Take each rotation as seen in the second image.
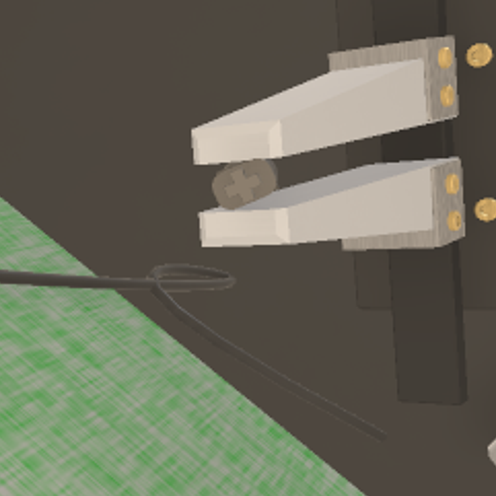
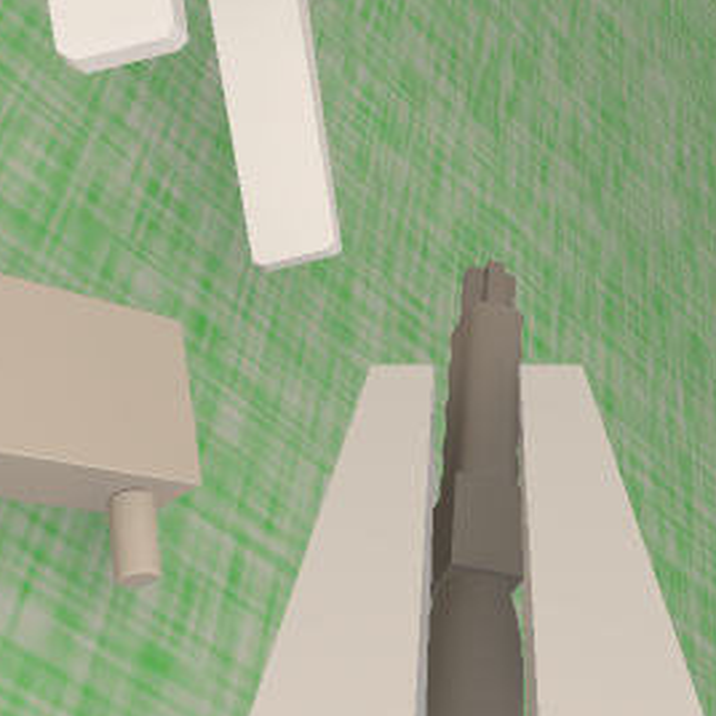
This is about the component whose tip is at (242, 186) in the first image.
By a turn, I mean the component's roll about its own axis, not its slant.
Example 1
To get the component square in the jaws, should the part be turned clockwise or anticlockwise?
anticlockwise

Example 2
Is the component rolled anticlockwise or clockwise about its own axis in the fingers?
clockwise
